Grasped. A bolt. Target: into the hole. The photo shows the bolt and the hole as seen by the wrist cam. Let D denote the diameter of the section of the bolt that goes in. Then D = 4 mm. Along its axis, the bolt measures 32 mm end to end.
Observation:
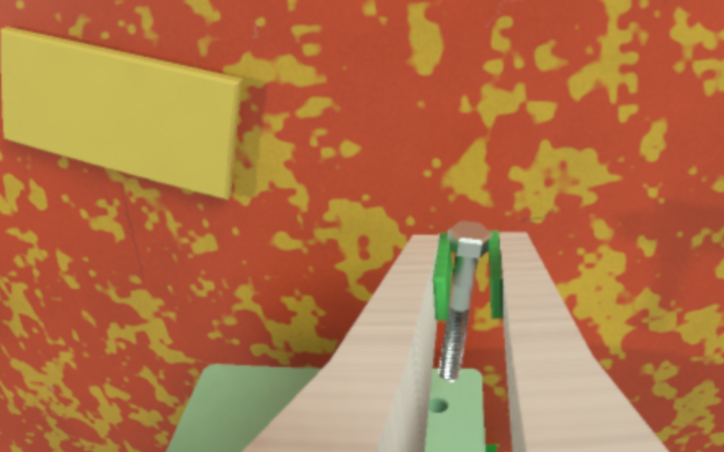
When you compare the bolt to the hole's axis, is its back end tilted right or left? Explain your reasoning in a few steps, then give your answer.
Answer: Leading end at [448, 374]
30 mm back along its center line: [469, 239]
If it were straight, that would be at [438, 237]
The difference has a component of 31.2 px right
At about 6.24 px/mm, that's 31.2 / 6.24 = 5.0 mm
Its back end leans asin(5.0 / 30) = 10° that way, so its leading end points left
So: right

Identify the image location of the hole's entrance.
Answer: [437, 405]

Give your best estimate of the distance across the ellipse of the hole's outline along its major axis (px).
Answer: 22 px

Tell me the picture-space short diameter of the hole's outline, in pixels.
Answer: 15 px

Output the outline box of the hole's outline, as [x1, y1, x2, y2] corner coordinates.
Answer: [426, 397, 448, 413]

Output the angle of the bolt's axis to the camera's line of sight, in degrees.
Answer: 47°

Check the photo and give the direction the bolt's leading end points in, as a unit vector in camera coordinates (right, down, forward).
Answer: [-0.15, 0.90, 0.40]

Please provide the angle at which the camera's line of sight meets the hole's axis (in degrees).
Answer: 44°

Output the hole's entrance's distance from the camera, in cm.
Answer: 12.7 cm

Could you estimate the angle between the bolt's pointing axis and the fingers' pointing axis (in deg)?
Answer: 79°

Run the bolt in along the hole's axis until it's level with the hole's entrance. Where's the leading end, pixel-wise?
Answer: [451, 401]
